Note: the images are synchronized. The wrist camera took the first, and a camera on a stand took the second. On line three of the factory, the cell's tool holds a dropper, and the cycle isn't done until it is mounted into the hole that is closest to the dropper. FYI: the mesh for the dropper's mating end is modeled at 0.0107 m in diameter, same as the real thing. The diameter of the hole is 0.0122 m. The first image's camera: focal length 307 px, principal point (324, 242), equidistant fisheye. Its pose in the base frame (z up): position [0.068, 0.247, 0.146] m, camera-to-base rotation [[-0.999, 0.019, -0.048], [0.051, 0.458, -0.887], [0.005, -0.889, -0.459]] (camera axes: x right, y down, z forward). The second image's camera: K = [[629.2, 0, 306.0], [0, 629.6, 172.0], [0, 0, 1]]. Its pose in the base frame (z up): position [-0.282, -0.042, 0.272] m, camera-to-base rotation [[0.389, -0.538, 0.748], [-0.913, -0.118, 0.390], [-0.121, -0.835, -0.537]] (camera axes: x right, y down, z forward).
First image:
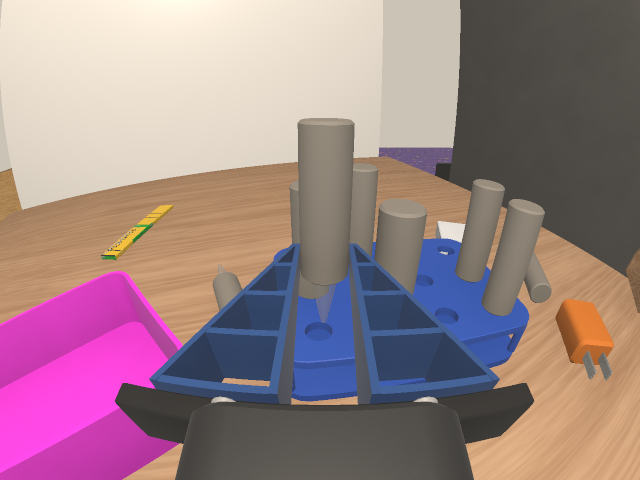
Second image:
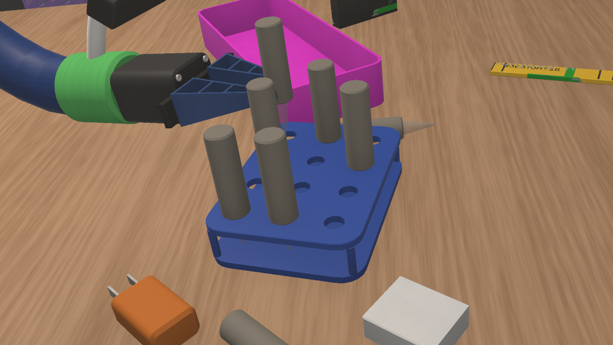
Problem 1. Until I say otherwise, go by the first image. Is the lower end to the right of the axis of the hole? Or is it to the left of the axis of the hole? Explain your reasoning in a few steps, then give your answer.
Lower end at (323, 321), hole at (318, 331)
Gap along the axis ≈ 5.8 mm
Pushed straight in, it lands at (323, 331)
Its miss has a component of 4.9 px to the right
Scale that way ≈ 2.31 px/mm
Offset = 4.9 / 2.31 = 2.1 mm
Final answer: Right

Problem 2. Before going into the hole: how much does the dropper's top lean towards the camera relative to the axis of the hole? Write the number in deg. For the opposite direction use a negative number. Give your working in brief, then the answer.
If it were straight, the dropper would be seen about 48° from end-on
It's seen about 48° from end-on
Its top leans 48 - 48 = 0°
Final answer: 0

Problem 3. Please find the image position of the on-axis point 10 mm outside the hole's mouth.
(318, 313)

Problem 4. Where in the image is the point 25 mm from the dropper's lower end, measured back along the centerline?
(324, 272)

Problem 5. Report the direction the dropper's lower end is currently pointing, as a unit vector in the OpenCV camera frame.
[-0.01, 0.89, 0.46]

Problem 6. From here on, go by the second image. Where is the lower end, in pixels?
(285, 129)

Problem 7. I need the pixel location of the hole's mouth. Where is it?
(288, 135)

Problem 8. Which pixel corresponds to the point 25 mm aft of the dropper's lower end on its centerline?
(280, 98)

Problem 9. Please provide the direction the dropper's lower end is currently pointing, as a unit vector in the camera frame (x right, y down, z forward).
[0.12, 0.83, 0.54]

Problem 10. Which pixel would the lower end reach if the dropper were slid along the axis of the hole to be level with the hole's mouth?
(286, 136)

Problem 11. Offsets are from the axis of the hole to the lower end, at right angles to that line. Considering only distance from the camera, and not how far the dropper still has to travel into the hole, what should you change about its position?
Move it farther from the camera

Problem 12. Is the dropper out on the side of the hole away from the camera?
No
